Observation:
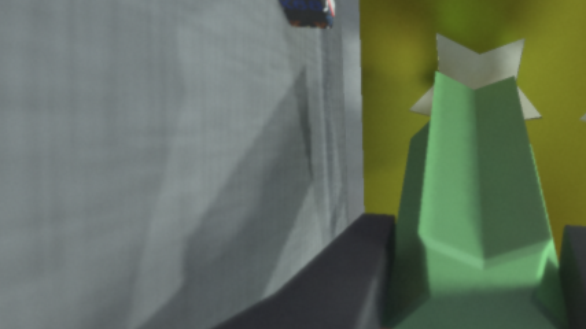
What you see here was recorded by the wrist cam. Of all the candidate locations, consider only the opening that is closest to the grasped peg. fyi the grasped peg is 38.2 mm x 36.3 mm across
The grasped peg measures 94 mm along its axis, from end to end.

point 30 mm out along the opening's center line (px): [479, 127]
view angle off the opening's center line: 20 deg
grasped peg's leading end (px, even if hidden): [472, 122]
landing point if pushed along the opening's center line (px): [470, 94]
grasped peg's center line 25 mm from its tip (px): [473, 156]
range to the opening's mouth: 22.8 cm
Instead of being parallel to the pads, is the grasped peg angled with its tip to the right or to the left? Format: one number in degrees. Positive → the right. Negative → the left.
-2
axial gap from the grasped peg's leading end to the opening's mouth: 24.7 mm
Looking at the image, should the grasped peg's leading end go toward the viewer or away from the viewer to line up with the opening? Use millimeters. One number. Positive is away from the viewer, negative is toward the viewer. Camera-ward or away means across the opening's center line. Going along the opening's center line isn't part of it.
-0.3
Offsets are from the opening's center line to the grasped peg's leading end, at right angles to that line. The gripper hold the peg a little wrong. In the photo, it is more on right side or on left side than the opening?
Left side
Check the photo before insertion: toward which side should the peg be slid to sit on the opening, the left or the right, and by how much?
The right, 2.2 mm
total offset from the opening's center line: 2.2 mm
